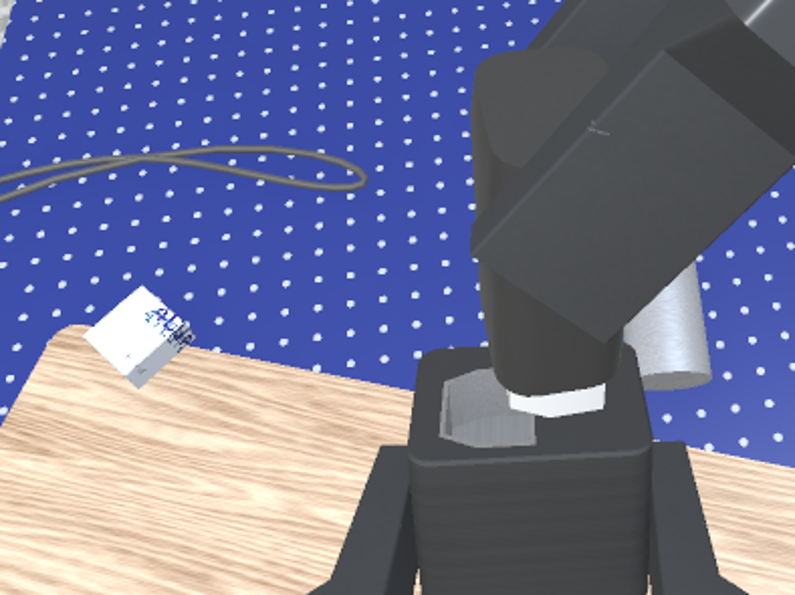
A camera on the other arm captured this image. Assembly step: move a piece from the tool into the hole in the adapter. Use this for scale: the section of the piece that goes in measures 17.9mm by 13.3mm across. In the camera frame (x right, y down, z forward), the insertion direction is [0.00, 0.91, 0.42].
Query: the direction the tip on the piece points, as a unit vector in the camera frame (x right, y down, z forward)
[-0.03, 0.77, 0.64]

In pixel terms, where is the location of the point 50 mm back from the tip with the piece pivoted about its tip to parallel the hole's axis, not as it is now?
[539, 54]

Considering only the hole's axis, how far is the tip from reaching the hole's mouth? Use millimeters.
15.8 mm

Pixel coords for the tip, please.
[547, 367]

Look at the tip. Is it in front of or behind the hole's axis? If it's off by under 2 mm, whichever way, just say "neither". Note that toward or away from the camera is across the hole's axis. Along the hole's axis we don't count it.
in front

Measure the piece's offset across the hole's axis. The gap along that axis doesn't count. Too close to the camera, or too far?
Too close.

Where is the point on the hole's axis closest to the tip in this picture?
[483, 327]

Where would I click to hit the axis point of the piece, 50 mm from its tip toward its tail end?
[551, 105]

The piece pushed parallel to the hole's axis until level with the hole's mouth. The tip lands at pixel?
[548, 448]

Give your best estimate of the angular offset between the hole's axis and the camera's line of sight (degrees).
51 degrees

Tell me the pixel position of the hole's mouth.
[487, 406]

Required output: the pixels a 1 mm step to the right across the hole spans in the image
6.0

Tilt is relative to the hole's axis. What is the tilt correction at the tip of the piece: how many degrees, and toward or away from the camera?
15° toward the camera

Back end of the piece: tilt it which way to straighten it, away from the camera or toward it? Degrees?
Away from the camera, 15°

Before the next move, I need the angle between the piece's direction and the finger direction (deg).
42 degrees

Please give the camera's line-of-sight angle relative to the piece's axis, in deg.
37 degrees

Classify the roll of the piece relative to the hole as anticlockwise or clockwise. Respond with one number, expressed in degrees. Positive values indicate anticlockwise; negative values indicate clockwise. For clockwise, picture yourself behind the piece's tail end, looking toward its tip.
9
